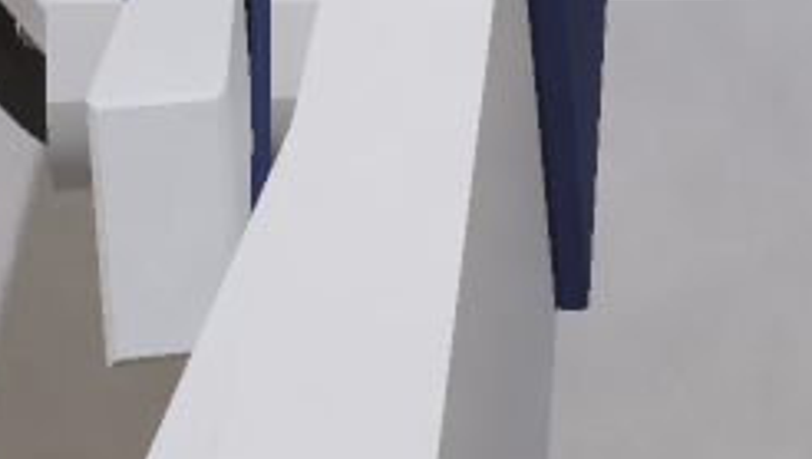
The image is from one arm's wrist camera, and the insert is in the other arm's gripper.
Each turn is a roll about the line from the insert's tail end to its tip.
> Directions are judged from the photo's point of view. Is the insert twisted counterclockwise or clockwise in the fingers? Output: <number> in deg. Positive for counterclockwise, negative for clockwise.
5
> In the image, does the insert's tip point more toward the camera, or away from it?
toward
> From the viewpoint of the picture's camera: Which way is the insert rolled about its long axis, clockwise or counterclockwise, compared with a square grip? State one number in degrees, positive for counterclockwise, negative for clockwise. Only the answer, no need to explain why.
5
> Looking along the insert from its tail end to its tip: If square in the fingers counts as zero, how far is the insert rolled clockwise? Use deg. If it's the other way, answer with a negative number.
5
